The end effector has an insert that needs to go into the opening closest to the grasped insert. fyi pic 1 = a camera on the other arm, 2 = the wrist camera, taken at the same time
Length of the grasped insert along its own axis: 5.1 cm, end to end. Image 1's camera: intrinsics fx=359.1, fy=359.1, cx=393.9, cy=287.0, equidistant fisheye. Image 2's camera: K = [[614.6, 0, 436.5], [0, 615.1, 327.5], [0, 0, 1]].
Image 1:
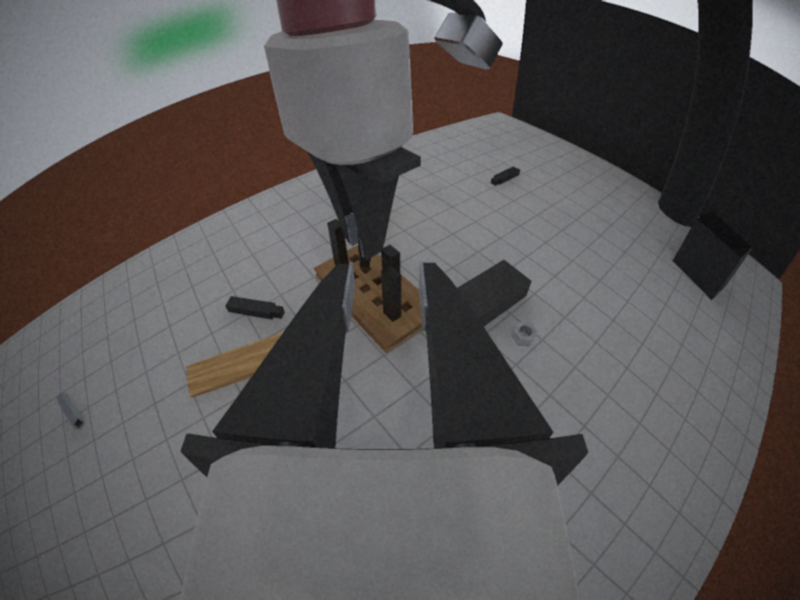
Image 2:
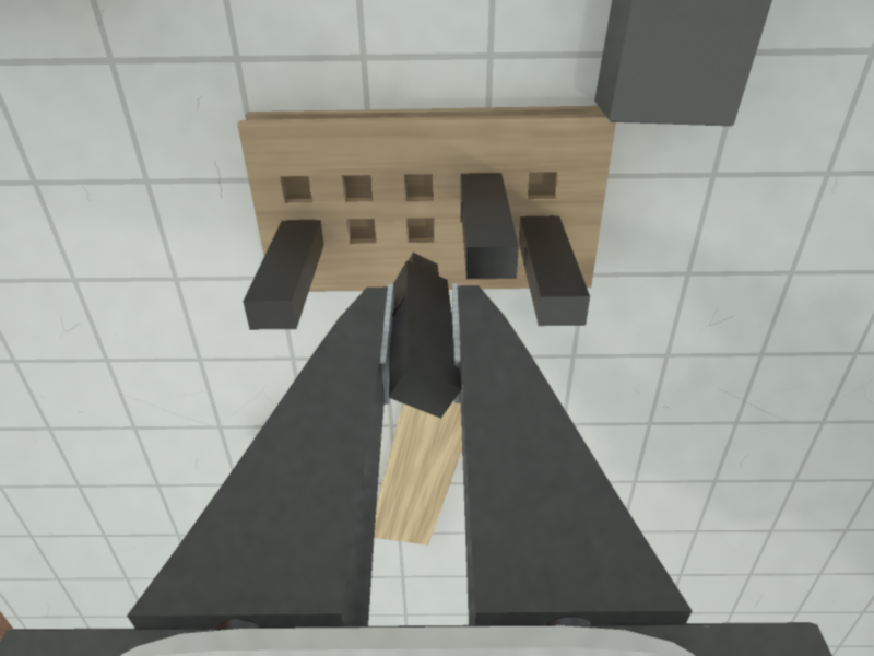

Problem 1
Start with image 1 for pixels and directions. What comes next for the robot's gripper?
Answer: Tilt the insert's rear end 4° to the left, pivoting on its leading end. Roll it 30° anticlockwise, as seen from its rear end. Move the insert 0.14 cm to the left and 0.08 cm nearer to the camera. Then guide it straight in.
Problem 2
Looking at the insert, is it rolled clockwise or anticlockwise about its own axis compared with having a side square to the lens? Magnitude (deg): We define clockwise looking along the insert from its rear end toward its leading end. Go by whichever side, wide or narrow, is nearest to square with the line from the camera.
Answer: Can't tell exactly from this view: probably between 26° clockwise and 9° anticlockwise. A closer look or another angle would help.
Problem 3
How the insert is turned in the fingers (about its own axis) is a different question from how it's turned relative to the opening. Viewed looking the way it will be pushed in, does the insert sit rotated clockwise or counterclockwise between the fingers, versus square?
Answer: clockwise
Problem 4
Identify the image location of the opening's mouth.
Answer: (365,288)
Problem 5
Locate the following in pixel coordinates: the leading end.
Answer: (364,264)
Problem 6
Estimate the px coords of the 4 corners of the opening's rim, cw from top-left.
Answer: (358,287), (366,283), (372,288), (363,293)
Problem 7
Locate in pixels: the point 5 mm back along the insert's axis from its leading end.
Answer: (364,259)
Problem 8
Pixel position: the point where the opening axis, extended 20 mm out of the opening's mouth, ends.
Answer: (363,269)
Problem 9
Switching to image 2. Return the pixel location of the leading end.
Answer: (418,268)
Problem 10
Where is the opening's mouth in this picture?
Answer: (420,230)
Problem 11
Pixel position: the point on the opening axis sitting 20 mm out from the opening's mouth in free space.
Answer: (419,264)
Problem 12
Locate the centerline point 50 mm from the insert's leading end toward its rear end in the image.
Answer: (425,390)
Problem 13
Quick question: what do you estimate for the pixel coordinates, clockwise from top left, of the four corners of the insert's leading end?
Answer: (412,251), (437,263), (424,285), (399,273)
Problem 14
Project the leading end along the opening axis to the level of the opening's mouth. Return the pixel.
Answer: (420,225)
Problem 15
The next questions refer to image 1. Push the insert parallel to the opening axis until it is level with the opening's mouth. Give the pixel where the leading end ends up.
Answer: (366,287)
